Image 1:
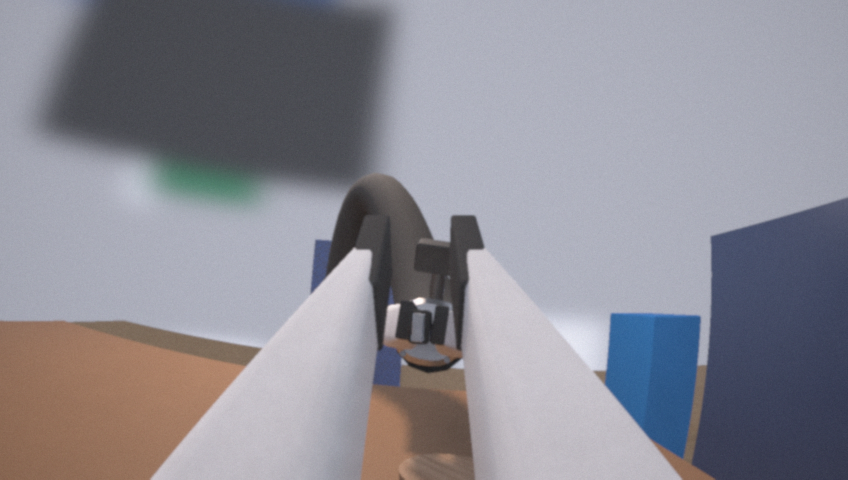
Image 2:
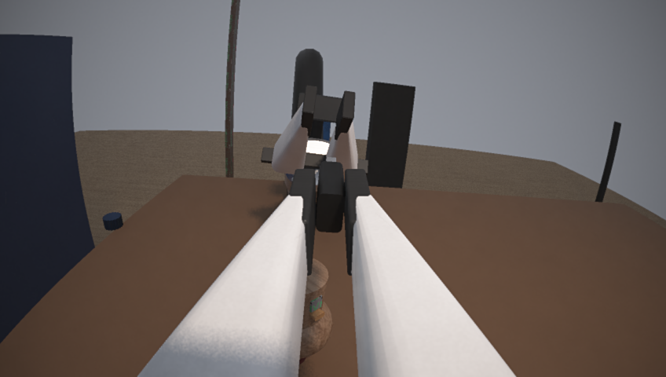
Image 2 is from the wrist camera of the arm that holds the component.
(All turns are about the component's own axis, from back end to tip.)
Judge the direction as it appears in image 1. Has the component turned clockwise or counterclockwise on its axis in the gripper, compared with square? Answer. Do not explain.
counterclockwise
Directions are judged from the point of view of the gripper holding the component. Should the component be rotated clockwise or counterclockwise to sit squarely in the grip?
counterclockwise
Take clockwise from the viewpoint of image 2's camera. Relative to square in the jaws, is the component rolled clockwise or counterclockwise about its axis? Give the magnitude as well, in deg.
5 degrees clockwise
